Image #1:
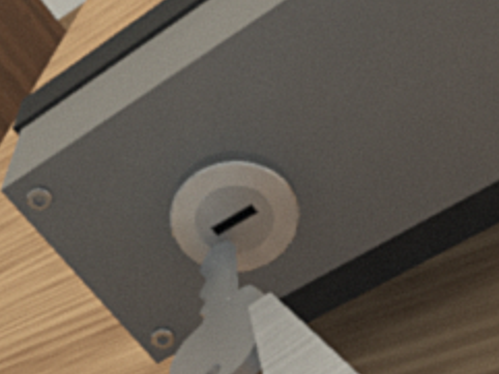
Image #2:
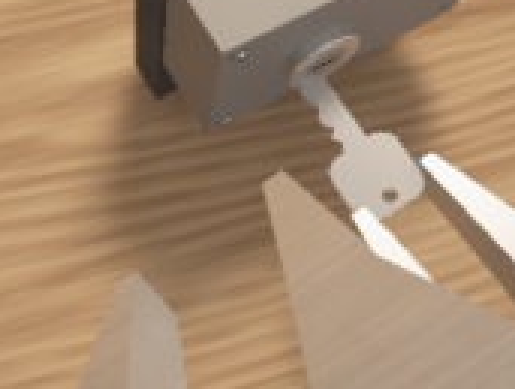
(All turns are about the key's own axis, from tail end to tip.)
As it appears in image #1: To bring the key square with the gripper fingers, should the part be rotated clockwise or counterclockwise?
clockwise
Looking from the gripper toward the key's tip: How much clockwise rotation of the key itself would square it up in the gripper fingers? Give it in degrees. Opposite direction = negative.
12
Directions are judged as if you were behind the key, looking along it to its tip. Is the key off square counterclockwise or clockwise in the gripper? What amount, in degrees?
counterclockwise, 12°
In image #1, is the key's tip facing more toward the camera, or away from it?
away
